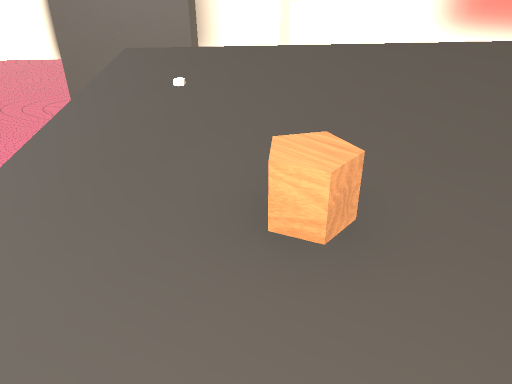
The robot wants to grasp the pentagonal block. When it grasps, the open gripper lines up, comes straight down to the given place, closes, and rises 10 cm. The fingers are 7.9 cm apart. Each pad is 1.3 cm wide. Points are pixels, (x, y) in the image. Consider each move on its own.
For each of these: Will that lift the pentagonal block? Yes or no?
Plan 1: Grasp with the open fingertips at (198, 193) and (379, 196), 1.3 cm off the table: Yes
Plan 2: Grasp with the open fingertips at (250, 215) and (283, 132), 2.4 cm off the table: Yes
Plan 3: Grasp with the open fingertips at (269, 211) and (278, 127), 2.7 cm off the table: Yes
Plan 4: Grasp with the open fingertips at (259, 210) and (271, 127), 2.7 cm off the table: Yes
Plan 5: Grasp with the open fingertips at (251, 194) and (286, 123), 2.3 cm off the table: No
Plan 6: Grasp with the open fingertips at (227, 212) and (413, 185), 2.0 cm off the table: No
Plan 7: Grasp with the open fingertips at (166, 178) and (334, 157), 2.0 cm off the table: No
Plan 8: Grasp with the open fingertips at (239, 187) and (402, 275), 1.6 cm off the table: No
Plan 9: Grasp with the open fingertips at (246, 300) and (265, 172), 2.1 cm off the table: No
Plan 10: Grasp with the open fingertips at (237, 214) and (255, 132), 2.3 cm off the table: No
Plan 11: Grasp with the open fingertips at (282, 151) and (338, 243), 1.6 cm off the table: Yes
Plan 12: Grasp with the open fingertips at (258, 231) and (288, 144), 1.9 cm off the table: Yes
